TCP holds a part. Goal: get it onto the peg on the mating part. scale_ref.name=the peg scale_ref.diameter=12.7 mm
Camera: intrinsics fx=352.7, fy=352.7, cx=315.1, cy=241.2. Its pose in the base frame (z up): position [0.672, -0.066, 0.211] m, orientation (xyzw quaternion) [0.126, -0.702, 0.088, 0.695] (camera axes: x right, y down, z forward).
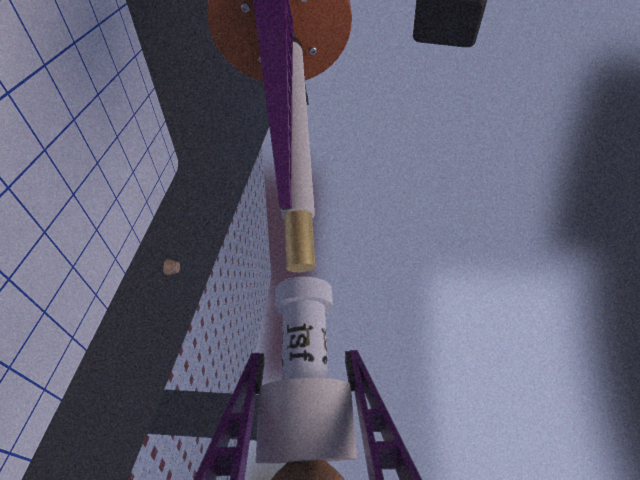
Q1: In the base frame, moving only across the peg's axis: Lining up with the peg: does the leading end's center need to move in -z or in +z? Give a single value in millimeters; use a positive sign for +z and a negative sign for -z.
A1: -0.7

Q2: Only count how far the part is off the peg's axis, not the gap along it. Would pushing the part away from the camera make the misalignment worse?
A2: No

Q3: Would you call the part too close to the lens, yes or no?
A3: Yes

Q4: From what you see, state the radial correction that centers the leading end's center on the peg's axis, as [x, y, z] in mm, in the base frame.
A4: [-9.7, 0.8, -0.7]

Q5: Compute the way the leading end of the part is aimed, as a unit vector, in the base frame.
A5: [-0.27, -0.96, -0.09]

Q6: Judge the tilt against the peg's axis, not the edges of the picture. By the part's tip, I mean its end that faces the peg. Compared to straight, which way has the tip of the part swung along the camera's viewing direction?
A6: Away from the camera

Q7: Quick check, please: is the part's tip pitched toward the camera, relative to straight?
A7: No

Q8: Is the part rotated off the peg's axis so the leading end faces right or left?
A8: Right

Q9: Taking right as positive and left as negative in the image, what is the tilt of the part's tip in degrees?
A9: 2°
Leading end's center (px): [303, 289]
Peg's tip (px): [301, 268]
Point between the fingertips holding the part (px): [304, 356]
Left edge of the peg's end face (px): [286, 268]
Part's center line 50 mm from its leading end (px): [306, 431]
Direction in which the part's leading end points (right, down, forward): [-0.03, -0.84, 0.55]
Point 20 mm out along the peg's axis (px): [303, 314]

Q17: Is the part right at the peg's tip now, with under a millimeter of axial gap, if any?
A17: No
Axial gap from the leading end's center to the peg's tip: 11.8 mm
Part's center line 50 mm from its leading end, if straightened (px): [311, 430]
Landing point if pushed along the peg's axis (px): [302, 260]
